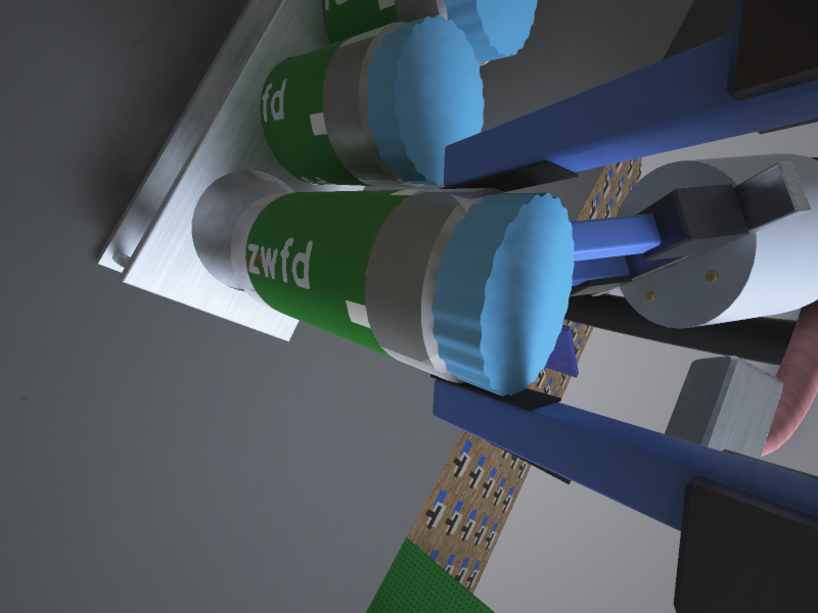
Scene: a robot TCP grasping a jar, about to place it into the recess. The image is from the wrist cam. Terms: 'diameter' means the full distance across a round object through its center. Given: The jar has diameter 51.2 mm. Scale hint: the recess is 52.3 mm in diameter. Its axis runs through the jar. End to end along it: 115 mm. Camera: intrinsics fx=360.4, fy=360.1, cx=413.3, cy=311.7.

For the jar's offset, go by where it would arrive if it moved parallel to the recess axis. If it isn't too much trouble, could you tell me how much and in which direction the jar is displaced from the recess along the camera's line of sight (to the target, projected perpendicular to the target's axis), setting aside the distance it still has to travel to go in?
10 mm away from the camera
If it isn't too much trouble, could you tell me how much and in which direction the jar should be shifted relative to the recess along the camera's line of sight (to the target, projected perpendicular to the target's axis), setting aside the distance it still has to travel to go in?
10 mm toward the camera
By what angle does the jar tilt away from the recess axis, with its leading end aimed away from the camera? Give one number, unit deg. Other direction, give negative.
1.8
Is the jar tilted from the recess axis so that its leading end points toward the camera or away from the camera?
Away
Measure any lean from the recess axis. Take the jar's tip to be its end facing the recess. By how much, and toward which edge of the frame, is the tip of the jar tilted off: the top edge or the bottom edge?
2.3° toward the bottom edge
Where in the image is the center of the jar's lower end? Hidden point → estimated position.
(288, 253)
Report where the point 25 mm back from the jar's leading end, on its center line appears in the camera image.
(321, 259)
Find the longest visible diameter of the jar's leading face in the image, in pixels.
108 px
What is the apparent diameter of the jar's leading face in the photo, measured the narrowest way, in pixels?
99 px
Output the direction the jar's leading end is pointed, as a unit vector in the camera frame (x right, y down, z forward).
[-0.74, -0.20, 0.64]
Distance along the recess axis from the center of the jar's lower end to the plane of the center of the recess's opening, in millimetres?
10 mm
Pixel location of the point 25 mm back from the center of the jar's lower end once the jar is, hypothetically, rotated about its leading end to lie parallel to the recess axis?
(322, 262)
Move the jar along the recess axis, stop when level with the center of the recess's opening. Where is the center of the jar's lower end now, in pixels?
(276, 250)
